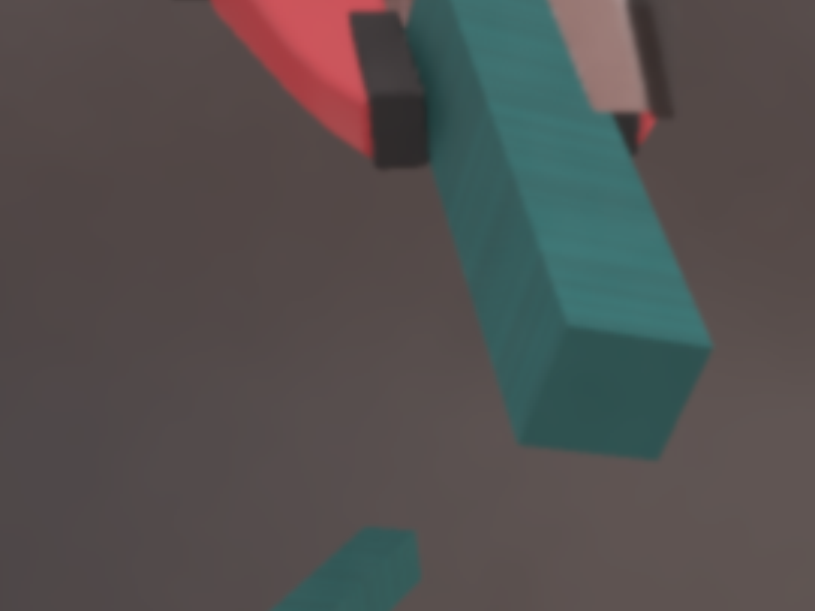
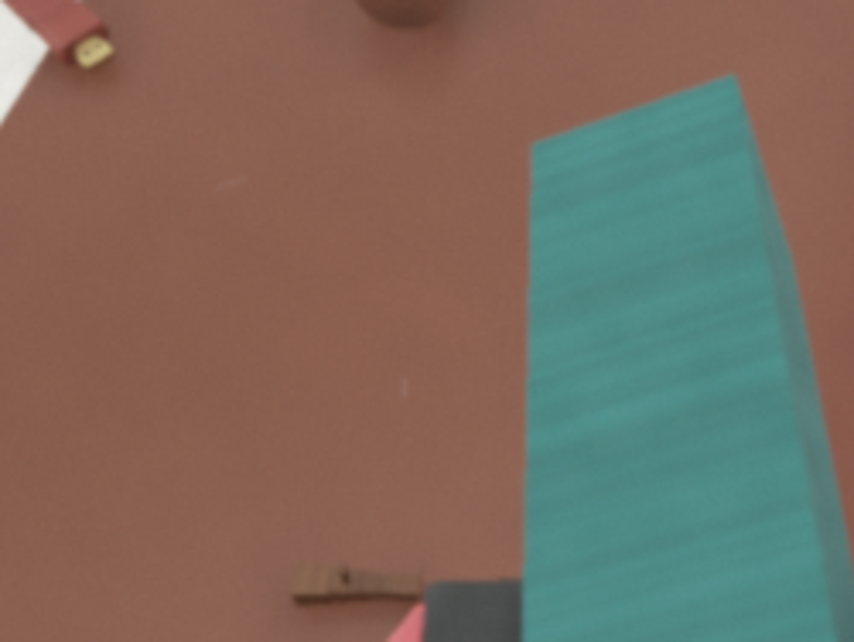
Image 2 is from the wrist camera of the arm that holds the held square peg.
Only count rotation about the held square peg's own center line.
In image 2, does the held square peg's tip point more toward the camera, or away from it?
Away
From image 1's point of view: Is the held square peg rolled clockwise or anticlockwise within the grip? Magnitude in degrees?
Clockwise, 18°
